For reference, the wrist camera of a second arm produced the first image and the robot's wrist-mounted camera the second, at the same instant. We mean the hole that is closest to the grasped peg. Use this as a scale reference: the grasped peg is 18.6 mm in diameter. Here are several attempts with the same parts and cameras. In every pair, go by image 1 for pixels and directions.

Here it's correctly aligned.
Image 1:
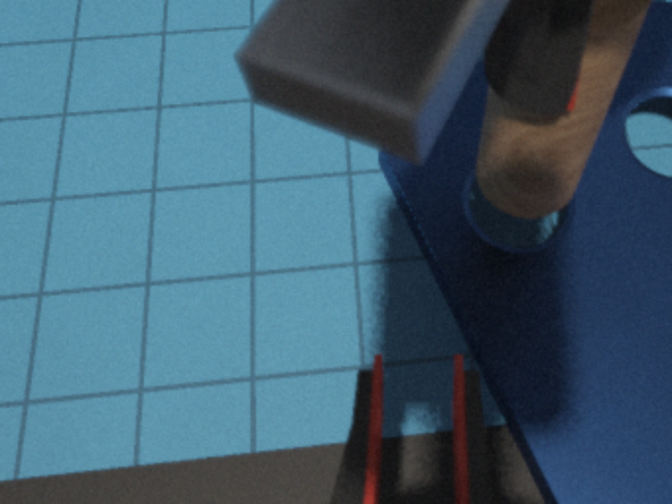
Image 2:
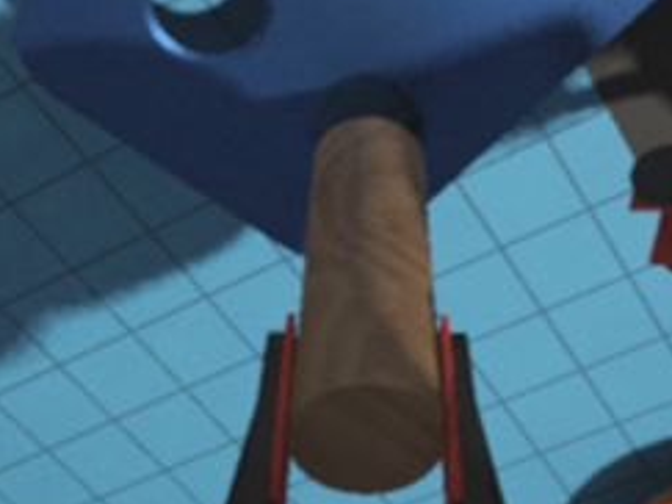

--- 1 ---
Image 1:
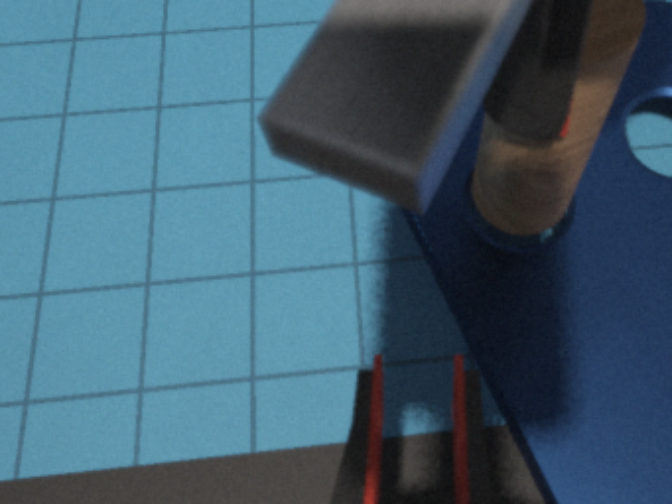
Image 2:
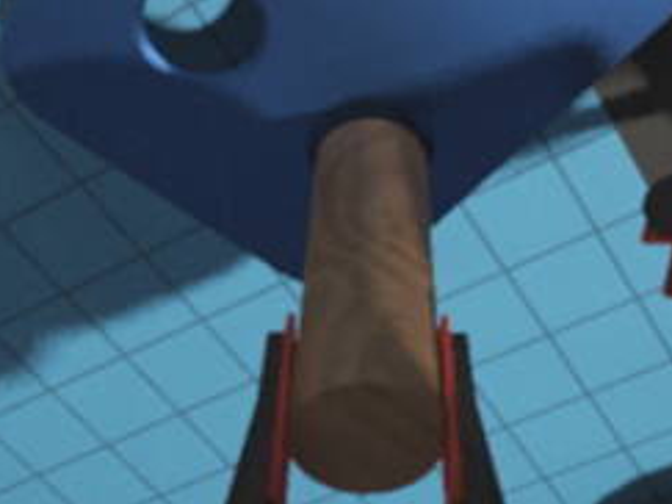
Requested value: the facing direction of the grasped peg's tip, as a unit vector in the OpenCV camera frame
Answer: [-0.04, 0.52, 0.85]
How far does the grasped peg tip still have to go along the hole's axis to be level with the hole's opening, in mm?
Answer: 4.8 mm

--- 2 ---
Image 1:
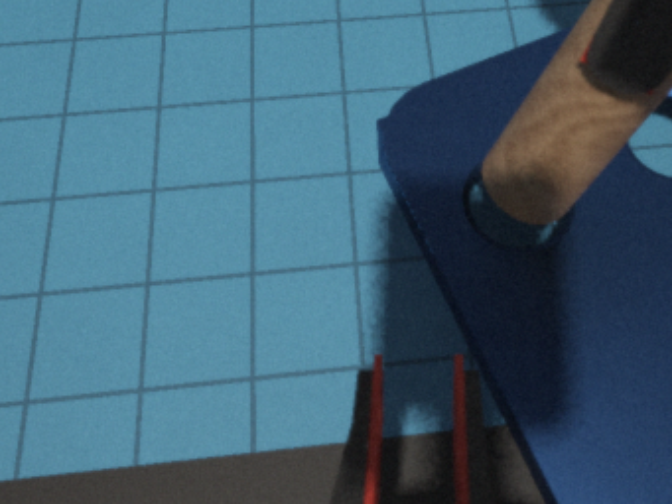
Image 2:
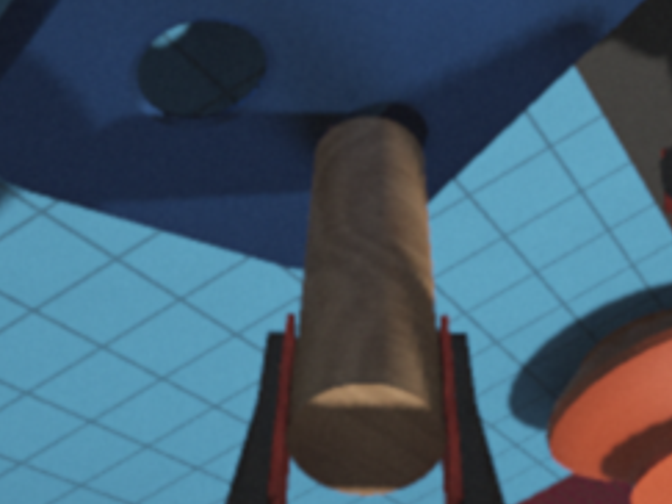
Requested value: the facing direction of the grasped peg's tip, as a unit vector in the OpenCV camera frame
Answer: [-0.34, 0.62, 0.71]
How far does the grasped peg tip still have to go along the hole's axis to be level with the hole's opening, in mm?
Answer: 3.4 mm

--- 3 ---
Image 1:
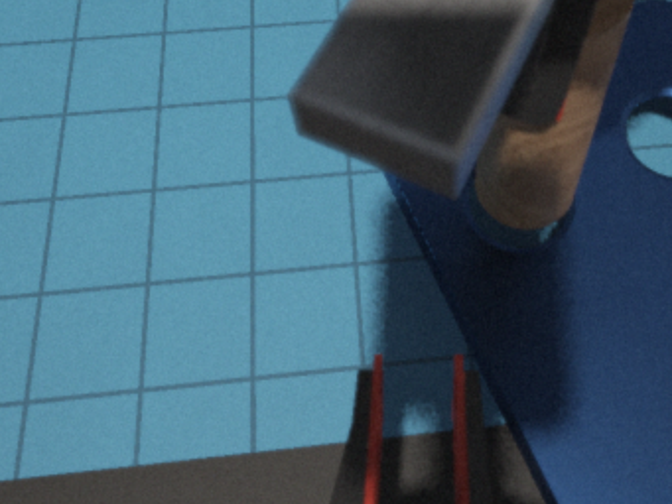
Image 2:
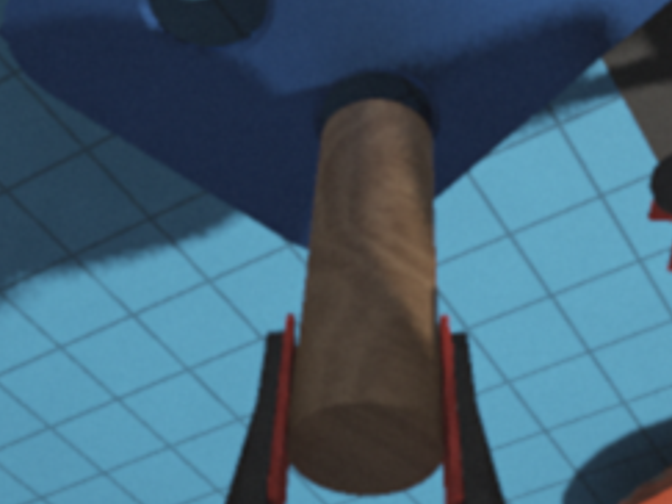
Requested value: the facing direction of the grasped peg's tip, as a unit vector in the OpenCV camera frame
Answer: [0.00, 0.56, 0.83]
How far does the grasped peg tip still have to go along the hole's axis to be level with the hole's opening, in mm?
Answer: 7.0 mm
